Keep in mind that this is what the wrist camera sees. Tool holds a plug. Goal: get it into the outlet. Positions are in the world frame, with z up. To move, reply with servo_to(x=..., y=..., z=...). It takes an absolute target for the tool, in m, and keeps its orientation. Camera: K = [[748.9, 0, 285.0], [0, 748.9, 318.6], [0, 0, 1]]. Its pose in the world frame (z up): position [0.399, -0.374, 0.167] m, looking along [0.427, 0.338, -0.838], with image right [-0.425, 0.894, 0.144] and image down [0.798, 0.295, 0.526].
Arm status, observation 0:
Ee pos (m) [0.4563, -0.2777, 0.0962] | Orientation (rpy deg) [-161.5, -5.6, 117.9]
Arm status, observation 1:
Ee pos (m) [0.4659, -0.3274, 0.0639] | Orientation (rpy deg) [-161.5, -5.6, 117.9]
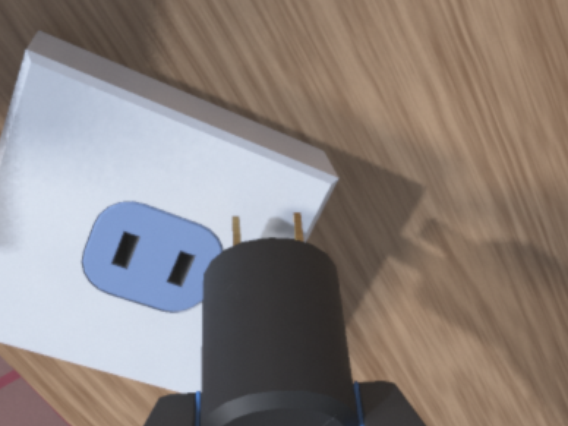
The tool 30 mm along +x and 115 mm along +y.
servo_to(x=0.4959, y=-0.2124, z=0.0639)

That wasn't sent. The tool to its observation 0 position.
servo_to(x=0.4563, y=-0.2777, z=0.0962)

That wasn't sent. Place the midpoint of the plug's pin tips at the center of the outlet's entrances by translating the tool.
servo_to(x=0.4849, y=-0.3454, z=0.0585)
